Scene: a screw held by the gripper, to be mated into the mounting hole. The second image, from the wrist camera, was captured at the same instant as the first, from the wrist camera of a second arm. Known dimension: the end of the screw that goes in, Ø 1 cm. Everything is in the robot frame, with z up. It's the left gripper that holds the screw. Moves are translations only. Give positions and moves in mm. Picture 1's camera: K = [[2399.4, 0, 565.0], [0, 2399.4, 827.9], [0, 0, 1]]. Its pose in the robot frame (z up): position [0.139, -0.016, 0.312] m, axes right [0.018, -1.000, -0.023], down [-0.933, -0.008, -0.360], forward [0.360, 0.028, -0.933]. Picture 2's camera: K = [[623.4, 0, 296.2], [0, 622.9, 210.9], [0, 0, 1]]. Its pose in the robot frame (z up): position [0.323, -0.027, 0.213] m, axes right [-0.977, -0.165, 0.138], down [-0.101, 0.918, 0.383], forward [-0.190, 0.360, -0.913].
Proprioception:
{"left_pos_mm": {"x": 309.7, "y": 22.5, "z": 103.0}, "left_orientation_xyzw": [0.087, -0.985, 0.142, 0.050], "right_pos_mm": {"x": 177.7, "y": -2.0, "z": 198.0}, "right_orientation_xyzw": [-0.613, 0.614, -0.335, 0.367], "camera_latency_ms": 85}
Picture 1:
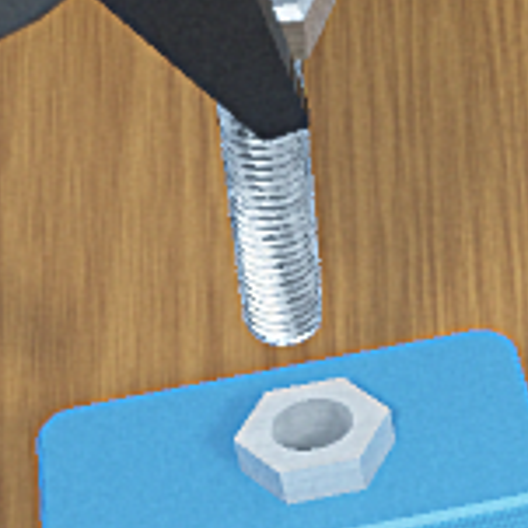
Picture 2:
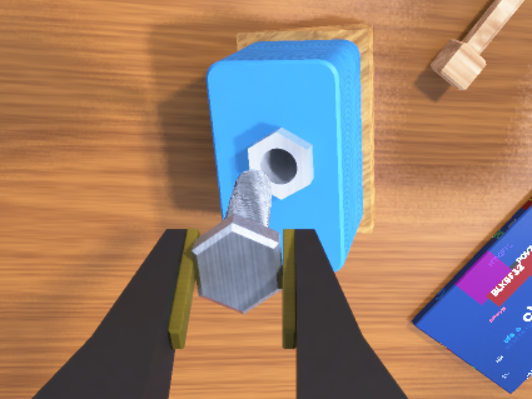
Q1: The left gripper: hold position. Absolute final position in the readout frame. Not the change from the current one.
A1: {"x": 309.7, "y": 22.5, "z": 103.0}
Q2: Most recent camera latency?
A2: 85 ms
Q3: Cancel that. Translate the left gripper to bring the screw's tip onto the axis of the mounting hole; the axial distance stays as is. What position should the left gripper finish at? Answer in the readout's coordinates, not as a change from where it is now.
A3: {"x": 307.3, "y": 21.3, "z": 104.1}
